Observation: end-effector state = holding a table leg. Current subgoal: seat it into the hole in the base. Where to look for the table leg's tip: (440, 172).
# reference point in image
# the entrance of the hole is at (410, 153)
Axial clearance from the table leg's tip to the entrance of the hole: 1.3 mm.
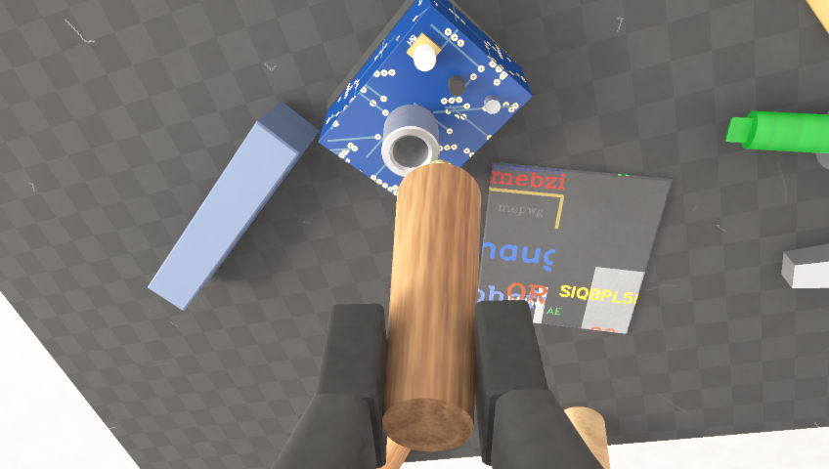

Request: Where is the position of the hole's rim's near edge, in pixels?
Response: (409, 137)

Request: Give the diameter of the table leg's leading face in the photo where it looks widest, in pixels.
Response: 30 px

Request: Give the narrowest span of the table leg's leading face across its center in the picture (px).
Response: 26 px

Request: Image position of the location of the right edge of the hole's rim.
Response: (428, 153)

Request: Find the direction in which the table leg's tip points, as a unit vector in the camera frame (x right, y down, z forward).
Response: [0.05, -0.61, 0.79]

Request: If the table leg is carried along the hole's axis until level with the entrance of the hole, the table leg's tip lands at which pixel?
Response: (440, 169)

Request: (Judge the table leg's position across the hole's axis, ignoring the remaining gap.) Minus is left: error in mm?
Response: 7.4 mm

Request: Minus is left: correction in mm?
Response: -7.4 mm

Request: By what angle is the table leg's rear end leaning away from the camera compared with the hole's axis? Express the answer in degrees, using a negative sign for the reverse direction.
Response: 0

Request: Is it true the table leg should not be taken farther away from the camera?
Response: Yes

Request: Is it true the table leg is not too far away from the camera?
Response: No
